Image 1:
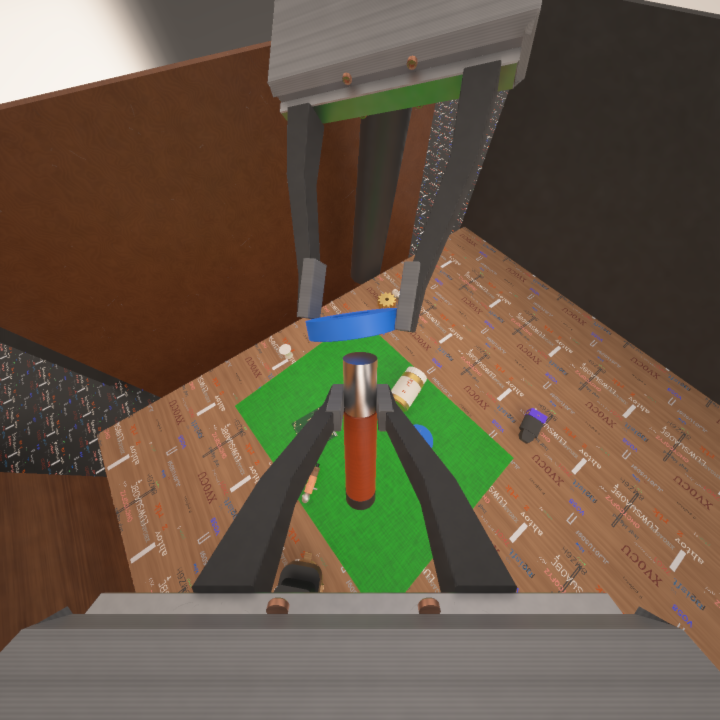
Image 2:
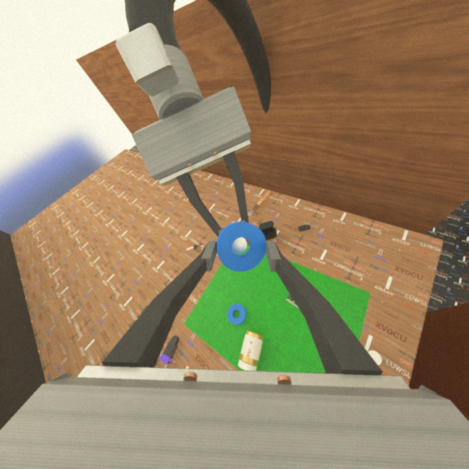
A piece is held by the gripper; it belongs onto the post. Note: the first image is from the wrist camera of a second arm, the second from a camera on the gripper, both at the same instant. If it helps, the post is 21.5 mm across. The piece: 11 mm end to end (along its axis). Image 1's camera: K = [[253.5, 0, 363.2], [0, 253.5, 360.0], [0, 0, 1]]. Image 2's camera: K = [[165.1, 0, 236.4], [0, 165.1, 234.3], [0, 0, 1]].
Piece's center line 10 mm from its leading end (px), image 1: (351, 315)
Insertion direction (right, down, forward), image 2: [0.02, -0.09, 1.00]
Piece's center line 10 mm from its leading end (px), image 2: (242, 247)
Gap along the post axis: 16.6 mm
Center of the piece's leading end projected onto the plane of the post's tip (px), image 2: (240, 243)
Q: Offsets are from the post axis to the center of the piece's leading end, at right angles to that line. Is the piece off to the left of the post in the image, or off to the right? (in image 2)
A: It's off to the right.
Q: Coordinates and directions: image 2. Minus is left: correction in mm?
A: -2.8 mm
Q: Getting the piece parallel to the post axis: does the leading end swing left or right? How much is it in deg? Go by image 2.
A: Right, 11°
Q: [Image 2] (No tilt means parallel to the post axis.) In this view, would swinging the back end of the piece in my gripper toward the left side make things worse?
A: No
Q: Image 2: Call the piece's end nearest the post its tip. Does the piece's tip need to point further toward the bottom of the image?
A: Yes
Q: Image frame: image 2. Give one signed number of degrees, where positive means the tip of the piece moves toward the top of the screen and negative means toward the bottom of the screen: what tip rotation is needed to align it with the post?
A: -5
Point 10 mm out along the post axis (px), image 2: (237, 246)
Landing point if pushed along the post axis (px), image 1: (354, 358)
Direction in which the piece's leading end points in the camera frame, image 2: [-0.17, -0.18, 0.97]
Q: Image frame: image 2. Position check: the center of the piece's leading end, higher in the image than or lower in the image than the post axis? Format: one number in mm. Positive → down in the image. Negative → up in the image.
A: -2.3
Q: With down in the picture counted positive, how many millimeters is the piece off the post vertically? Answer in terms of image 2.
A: -2.3 mm
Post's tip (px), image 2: (238, 244)
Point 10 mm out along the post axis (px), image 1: (360, 342)
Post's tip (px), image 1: (360, 358)
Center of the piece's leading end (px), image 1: (354, 332)
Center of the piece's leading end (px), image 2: (240, 245)
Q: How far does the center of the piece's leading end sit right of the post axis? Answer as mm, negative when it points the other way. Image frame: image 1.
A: -3.5
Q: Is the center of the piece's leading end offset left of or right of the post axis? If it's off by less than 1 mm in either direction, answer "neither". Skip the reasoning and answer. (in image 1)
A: Left
